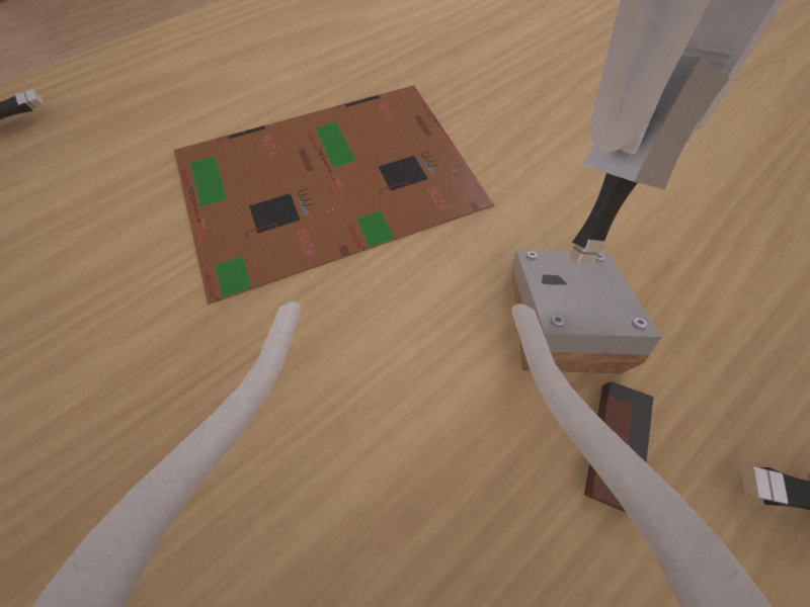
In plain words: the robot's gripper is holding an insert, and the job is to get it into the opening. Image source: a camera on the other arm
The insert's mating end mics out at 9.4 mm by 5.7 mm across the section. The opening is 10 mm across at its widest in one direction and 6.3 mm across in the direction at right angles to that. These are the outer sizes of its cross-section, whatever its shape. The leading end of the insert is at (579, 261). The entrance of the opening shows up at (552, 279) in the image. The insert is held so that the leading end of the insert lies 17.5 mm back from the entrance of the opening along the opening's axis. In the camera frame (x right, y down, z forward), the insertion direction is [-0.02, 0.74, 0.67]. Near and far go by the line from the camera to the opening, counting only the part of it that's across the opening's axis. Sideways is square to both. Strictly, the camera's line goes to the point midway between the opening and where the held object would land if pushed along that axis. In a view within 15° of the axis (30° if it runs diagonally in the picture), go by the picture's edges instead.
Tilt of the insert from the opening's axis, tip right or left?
left
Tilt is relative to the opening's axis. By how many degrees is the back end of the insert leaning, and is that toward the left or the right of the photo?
5°, toward the right.
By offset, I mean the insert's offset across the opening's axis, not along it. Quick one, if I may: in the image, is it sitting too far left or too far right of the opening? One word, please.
right
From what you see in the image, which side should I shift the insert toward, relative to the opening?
The left
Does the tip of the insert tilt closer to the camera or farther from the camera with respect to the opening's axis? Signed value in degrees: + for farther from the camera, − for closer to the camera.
-18
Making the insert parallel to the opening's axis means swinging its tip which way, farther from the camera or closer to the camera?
farther
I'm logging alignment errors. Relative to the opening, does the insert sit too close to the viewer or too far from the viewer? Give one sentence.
It sits too close to the viewer.
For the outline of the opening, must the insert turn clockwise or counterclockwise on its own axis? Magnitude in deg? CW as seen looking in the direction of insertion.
29° clockwise
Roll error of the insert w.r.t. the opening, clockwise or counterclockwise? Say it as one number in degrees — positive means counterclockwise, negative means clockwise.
29
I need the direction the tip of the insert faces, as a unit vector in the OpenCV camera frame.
[-0.25, 0.85, 0.46]
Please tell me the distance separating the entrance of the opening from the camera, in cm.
16.0 cm
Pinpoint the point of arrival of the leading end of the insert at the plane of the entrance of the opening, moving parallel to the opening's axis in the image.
(563, 299)
